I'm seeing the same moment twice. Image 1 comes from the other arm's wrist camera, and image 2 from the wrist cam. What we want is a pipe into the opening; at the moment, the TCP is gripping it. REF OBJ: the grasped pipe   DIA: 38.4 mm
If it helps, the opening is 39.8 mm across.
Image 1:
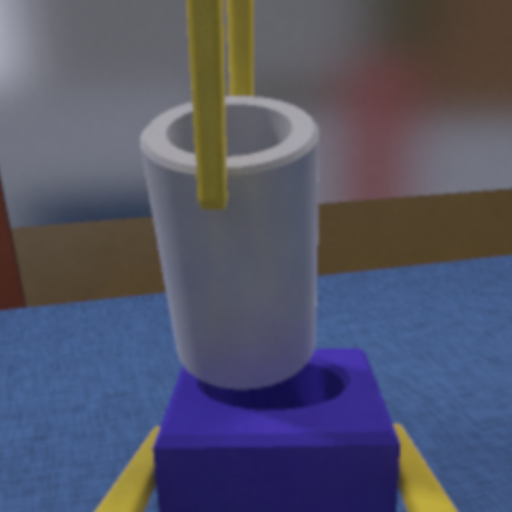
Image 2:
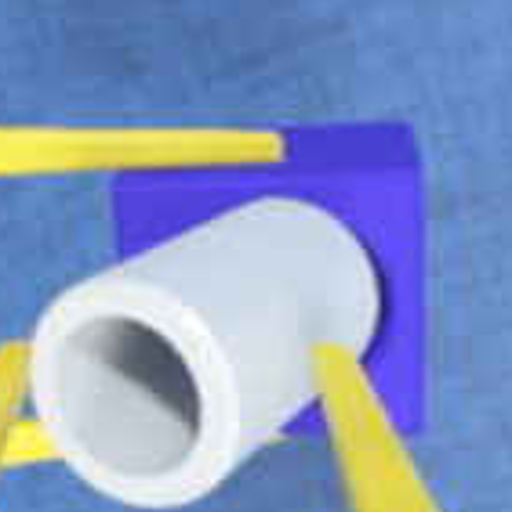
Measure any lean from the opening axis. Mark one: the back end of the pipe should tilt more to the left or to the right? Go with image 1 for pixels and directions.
right
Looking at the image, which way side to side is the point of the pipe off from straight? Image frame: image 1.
Right
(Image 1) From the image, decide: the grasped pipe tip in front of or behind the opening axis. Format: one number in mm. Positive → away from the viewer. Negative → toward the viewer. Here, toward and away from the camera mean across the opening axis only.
-0.5
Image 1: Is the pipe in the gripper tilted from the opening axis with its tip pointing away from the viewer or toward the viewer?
away
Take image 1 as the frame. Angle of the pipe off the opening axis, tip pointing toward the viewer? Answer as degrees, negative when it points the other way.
-22
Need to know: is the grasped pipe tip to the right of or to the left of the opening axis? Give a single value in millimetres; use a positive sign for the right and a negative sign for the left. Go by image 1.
-7.4
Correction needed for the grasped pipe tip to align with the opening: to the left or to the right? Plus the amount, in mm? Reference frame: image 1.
right, 7.4 mm
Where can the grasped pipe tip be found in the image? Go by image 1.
(246, 340)
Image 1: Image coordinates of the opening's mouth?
(273, 378)
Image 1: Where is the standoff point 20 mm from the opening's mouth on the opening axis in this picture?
(272, 310)
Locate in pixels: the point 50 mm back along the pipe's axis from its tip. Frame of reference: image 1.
(232, 168)
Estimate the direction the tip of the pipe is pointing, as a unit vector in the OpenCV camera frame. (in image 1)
[0.03, 0.72, 0.70]
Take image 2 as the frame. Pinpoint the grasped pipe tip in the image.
(284, 293)
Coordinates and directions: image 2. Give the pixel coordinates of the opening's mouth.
(292, 309)
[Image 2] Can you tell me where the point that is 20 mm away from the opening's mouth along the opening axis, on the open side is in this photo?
(287, 342)
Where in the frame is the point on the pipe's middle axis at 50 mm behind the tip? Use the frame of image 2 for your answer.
(155, 378)
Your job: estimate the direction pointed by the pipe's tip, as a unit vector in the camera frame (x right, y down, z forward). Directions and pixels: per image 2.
[0.49, -0.29, 0.82]
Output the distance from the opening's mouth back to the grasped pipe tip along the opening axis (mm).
11.7 mm
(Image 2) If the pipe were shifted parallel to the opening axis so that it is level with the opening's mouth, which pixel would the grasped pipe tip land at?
(287, 276)
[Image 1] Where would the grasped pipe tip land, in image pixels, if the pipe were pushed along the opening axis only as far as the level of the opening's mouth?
(247, 379)
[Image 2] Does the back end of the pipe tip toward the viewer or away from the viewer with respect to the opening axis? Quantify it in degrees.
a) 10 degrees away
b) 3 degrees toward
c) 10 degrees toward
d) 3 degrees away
d
